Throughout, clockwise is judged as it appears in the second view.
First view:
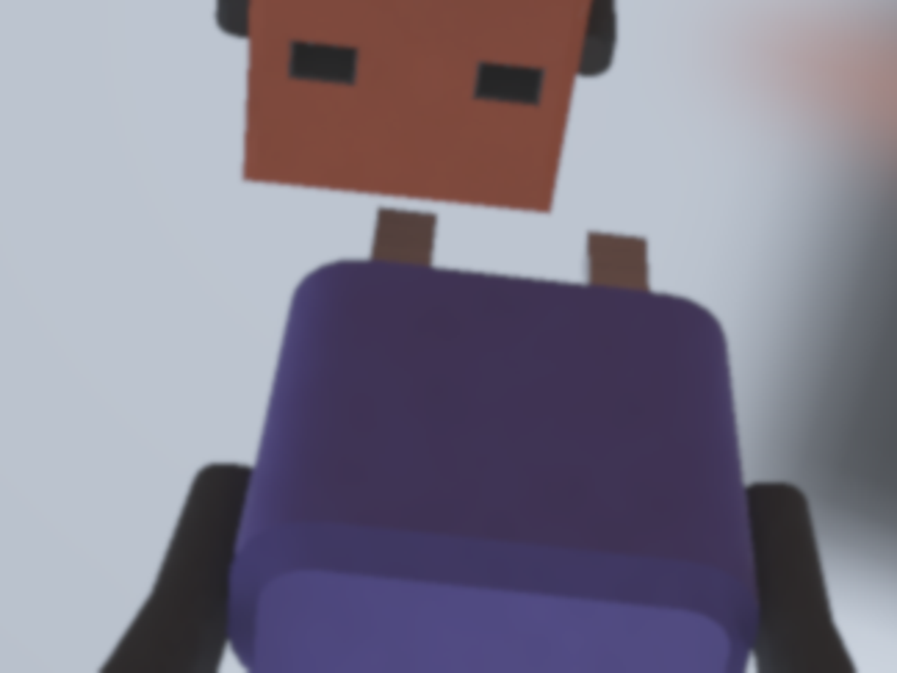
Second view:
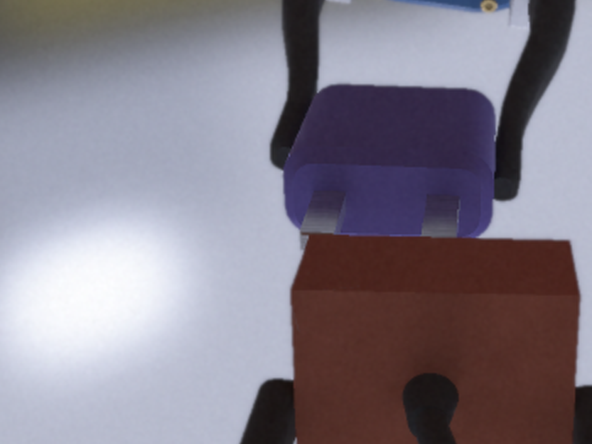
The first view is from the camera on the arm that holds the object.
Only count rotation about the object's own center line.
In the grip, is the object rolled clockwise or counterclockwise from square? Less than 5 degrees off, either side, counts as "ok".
Counterclockwise
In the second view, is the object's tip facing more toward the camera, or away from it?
Toward
